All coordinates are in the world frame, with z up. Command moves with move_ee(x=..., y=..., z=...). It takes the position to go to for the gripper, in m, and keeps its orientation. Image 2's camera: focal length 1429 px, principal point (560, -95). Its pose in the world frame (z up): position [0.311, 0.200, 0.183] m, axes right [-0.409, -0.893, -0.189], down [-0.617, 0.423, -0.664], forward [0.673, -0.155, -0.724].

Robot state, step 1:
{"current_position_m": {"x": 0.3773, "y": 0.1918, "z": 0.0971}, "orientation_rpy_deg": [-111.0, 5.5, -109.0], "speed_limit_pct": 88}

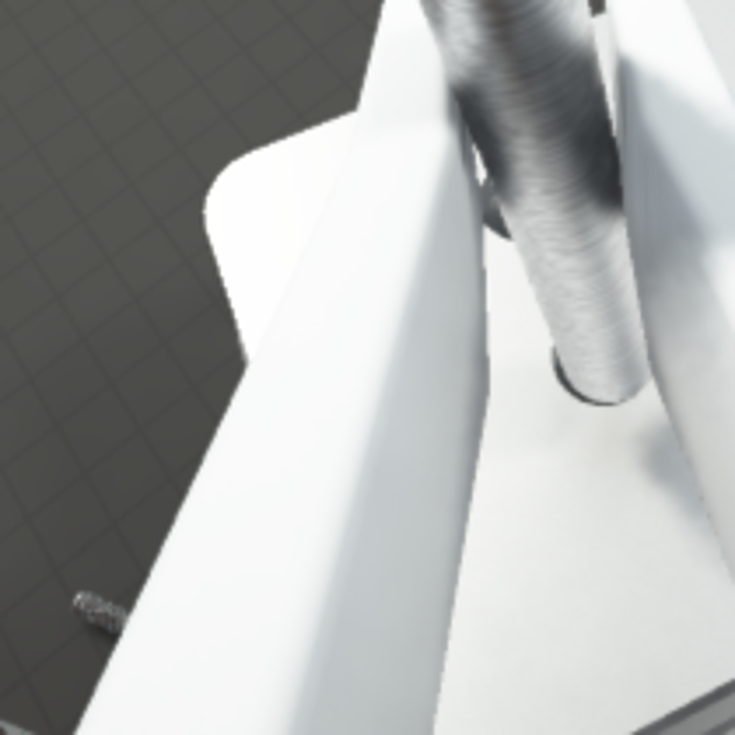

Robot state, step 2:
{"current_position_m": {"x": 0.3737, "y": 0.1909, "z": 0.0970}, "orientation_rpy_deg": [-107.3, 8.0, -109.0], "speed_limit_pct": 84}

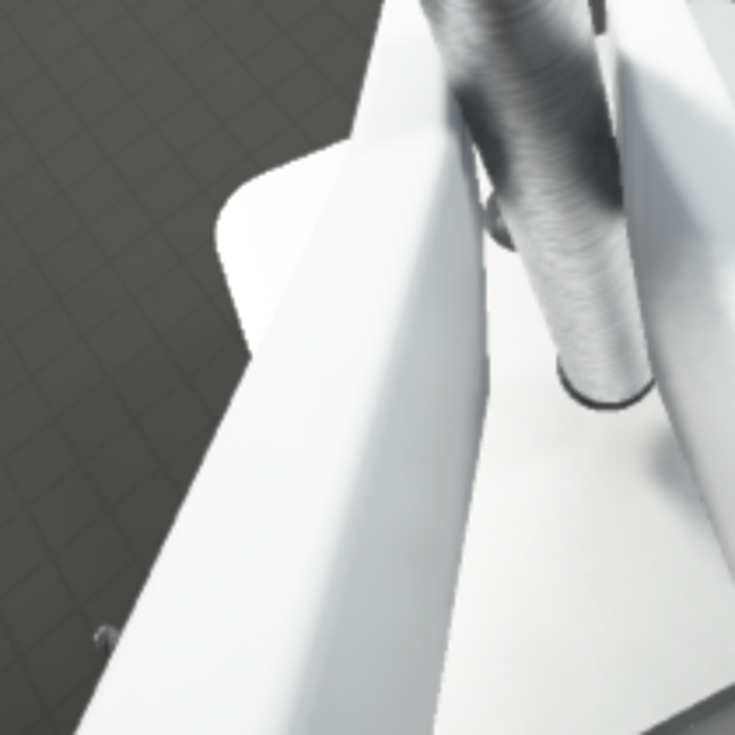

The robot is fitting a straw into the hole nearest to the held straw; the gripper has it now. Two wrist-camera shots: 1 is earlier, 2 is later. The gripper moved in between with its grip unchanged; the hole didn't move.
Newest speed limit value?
84%

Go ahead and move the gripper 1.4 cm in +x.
move_ee(x=0.3877, y=0.1909, z=0.0970)

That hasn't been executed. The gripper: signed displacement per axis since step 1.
{"x": -0.0036, "y": -0.0009, "z": -0.0001}
